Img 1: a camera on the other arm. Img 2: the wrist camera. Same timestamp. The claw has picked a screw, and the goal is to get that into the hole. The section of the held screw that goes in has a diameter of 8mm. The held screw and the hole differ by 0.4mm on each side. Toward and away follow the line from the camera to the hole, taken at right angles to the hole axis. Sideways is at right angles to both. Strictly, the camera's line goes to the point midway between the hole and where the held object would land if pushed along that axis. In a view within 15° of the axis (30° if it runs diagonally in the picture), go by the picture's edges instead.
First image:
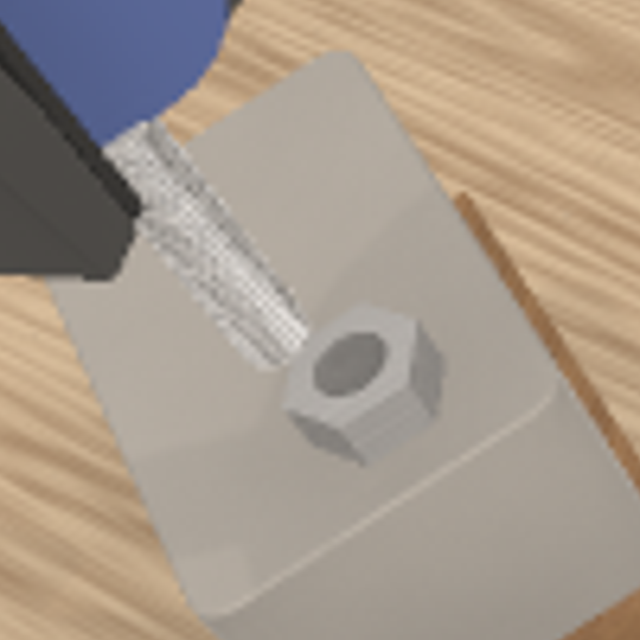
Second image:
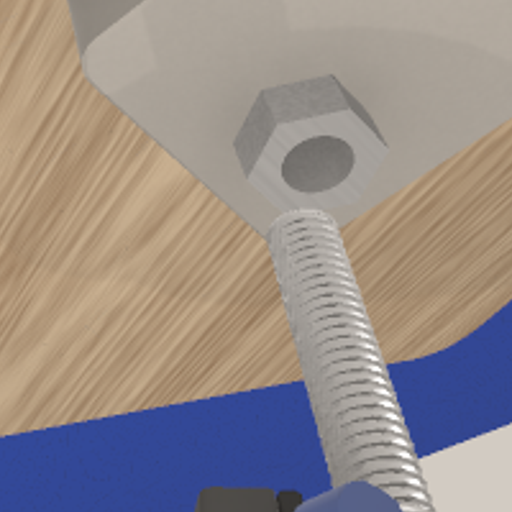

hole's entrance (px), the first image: (350, 364)
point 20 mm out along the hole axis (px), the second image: (376, 288)
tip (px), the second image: (301, 231)
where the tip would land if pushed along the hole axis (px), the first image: (329, 406)
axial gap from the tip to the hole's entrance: 11.6 mm
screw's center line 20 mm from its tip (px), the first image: (184, 220)
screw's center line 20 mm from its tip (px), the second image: (348, 386)

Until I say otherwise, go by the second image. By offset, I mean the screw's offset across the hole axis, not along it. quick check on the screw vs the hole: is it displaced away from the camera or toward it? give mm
toward the camera, 2.8 mm

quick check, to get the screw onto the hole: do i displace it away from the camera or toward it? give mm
away from the camera, 2.8 mm
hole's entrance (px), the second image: (317, 164)
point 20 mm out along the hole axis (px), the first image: (259, 243)

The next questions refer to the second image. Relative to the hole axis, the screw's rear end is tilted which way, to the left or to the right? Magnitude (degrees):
4° left

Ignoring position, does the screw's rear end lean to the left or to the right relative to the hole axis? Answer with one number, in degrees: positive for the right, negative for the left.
-4
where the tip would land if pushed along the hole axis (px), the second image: (272, 163)
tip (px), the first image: (277, 338)
